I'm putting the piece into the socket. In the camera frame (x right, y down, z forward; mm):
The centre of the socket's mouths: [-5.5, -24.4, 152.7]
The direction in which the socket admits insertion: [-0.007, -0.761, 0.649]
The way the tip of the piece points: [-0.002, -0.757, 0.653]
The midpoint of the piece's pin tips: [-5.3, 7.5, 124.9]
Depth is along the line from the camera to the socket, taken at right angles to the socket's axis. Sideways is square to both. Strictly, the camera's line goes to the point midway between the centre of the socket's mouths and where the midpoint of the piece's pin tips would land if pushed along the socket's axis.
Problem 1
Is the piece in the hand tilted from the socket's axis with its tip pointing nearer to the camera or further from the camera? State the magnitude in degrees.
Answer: 0 degrees
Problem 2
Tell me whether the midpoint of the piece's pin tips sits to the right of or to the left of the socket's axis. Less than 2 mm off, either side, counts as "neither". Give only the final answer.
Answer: neither
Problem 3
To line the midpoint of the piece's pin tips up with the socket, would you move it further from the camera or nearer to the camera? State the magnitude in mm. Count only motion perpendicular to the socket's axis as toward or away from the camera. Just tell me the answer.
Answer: further, 0.5 mm
